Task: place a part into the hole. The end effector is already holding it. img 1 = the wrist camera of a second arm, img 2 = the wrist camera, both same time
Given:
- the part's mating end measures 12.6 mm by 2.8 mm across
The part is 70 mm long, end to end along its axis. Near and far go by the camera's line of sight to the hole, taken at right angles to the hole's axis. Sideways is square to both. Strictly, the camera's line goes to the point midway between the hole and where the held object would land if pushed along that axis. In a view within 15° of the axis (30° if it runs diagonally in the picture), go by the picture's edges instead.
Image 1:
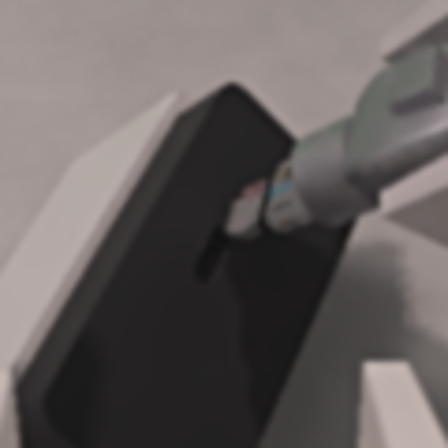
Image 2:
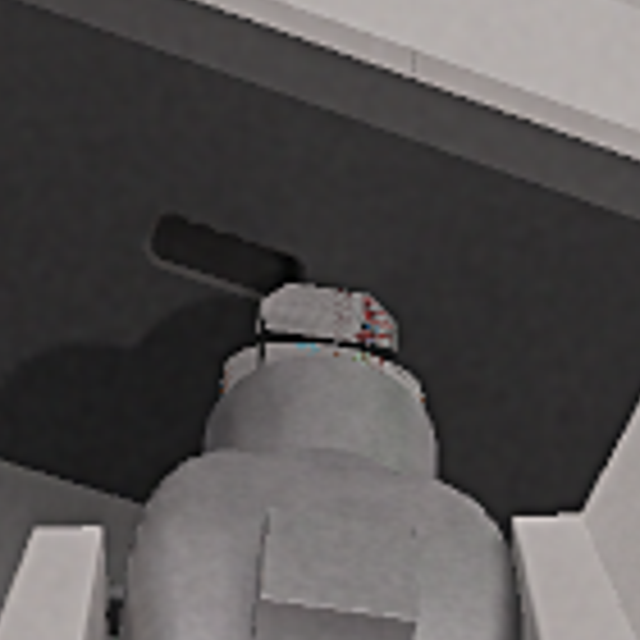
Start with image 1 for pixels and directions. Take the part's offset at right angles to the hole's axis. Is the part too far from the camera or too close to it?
Too far from the camera, by 8.9 mm.
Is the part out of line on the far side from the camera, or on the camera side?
On the far side from the camera, 8.9 mm.
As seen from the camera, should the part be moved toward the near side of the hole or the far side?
near
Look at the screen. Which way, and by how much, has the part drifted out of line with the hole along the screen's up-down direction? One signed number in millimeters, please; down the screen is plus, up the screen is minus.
-4.7 mm
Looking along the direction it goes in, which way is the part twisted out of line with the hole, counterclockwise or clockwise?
It's twisted 11° counterclockwise out of line.
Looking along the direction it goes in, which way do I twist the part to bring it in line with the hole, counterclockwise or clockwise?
Twist it 11° clockwise.
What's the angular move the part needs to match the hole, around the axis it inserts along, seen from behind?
11 degrees clockwise
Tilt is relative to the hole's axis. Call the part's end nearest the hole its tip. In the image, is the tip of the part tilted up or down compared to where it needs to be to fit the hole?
up
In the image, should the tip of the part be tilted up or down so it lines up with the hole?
down
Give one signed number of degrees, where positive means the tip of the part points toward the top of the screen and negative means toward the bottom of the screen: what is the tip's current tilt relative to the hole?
3
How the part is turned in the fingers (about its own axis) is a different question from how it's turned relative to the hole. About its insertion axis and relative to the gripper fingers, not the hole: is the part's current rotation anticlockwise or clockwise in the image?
clockwise
